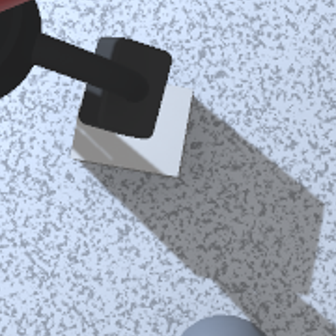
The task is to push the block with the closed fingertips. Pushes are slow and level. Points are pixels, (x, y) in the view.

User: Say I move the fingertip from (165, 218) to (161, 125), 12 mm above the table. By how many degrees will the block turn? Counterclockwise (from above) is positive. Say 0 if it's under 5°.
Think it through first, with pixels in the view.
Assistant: In the view, it goes mostly up.
The center of mass is at (134, 126).
The push's line passes right of the center of mass.
Pushing up, right of the center of mass, turns it counterclockwise.
Answer: 40
